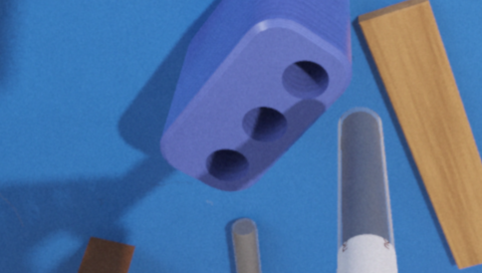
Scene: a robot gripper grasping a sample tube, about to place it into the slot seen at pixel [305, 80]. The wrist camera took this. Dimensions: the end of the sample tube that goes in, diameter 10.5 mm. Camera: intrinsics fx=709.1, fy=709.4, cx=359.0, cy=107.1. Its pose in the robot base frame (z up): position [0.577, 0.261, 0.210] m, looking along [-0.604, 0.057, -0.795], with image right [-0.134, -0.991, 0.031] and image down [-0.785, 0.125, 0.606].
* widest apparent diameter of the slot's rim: 48 px
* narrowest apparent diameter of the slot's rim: 39 px
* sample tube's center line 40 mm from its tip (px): (365,230)
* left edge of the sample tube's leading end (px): (340,123)
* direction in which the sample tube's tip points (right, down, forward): [-0.02, -0.49, 0.87]
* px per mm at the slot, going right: 3.7
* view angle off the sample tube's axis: 30°
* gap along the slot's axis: 24.2 mm
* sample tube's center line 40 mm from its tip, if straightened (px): (366,252)
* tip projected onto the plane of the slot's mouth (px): (357,67)

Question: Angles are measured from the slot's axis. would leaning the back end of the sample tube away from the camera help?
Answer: yes

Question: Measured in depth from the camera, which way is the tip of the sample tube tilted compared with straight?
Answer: Away from the camera

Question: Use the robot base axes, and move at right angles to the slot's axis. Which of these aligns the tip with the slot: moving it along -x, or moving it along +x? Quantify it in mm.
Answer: -x, 1.9 mm

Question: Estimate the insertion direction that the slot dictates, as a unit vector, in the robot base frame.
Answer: [0.00, 0.00, -1.00]

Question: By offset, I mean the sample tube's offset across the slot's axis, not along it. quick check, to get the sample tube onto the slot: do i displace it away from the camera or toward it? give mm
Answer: away from the camera, 4.2 mm

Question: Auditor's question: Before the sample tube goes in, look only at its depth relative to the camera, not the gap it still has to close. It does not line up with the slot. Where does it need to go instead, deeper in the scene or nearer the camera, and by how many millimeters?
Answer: Deeper in the scene, 4.2 mm

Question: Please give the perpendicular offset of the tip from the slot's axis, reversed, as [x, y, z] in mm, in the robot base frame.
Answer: [-1.9, 14.3, 0.0]

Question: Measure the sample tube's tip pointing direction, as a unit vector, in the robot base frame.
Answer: [-0.14, 0.01, -0.99]

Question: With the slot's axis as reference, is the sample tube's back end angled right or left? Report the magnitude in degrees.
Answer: left, 1°

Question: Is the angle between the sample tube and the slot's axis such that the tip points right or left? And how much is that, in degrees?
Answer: right, 1°

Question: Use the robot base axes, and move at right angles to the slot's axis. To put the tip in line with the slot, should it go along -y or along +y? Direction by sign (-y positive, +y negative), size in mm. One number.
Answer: -14.3
